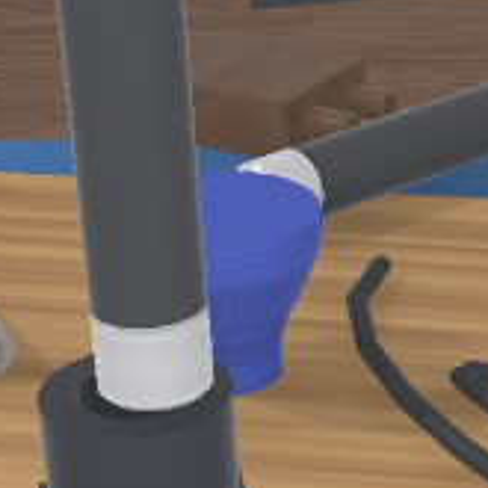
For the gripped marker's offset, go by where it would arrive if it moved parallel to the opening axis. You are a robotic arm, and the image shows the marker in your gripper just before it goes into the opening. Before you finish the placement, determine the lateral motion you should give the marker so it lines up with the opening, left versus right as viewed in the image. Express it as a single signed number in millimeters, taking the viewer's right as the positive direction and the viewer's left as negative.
-3.0 mm

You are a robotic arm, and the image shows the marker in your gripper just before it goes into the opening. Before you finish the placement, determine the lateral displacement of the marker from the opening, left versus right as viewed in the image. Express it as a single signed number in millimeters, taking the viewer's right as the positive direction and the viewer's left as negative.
+3.0 mm

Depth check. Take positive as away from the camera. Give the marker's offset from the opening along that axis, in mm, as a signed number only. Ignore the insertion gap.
-3.1

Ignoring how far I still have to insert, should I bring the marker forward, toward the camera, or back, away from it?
I should bring it back.

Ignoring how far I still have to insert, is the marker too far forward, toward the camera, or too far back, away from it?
It's too far forward.
